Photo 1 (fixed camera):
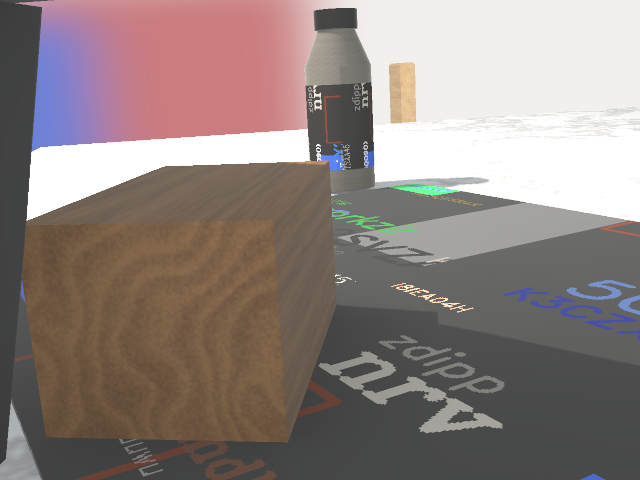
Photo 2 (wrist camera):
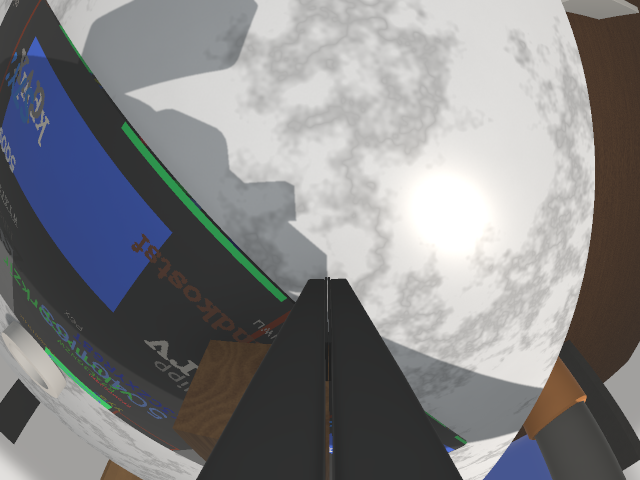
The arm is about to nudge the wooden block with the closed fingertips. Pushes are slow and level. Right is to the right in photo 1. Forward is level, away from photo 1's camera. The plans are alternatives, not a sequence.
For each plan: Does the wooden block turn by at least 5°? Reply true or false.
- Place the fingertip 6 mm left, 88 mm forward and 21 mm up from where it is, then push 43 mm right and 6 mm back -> false
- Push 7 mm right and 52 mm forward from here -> true
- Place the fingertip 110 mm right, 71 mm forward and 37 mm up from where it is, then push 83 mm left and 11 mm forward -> false
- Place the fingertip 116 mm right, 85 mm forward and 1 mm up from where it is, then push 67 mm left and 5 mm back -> false
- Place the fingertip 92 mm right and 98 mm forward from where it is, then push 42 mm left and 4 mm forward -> true
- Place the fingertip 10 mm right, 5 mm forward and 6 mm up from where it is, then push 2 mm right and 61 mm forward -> true
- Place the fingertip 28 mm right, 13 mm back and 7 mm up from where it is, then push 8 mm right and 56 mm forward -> false
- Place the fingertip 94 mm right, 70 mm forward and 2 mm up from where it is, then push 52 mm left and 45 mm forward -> true
